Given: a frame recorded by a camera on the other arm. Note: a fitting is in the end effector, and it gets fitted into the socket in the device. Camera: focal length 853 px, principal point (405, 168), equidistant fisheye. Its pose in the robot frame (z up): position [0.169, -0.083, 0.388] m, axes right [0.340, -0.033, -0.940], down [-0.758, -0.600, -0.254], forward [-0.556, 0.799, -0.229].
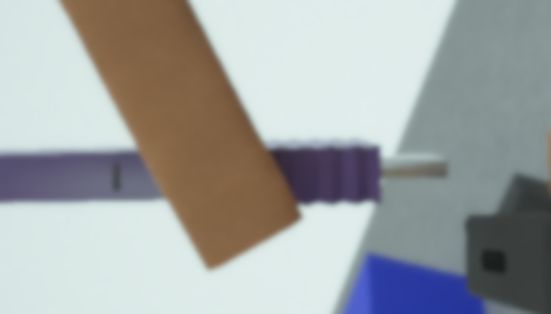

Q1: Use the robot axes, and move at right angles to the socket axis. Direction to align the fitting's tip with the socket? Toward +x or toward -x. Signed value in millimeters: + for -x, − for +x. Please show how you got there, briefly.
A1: Move toward the bottom of the picture ≈ 11.2 mm, along [-0.72, -0.64, -0.27]
Move further from the camera ≈ 0.3 mm, along [-0.66, 0.75, -0.02]
x: 11.2 × -0.72 + 0.3 × -0.66 = -8.3 mm
Answer: 8.3
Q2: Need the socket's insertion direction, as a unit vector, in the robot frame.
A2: [0.22, 0.16, -0.96]
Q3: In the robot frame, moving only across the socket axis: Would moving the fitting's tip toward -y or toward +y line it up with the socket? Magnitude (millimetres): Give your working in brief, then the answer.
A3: Move toward the bottom of the picture ≈ 11.2 mm, along [-0.72, -0.64, -0.27]
Move further from the camera ≈ 0.3 mm, along [-0.66, 0.75, -0.02]
y: 11.2 × -0.64 + 0.3 × 0.75 = -6.9 mm
Answer: -y, 6.9 mm
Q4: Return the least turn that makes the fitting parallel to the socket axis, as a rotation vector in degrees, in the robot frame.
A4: [2, 2, 1]
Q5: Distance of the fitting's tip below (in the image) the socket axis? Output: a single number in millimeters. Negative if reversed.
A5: -11.2
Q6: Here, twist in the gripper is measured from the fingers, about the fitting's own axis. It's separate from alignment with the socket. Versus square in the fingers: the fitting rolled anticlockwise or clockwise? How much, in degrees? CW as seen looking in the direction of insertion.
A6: 0°
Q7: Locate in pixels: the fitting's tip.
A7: (439, 166)
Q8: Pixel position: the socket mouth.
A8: (493, 261)
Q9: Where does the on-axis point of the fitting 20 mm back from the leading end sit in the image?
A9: (263, 169)
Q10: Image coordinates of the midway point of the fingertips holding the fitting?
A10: (244, 219)
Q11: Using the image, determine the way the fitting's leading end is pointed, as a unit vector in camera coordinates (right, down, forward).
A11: [0.98, -0.02, 0.19]
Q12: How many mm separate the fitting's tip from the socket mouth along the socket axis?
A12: 6.2 mm
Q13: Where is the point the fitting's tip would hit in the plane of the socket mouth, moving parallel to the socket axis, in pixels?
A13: (491, 165)
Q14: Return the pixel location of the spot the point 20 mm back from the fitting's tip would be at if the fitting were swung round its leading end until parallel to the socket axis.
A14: (264, 169)
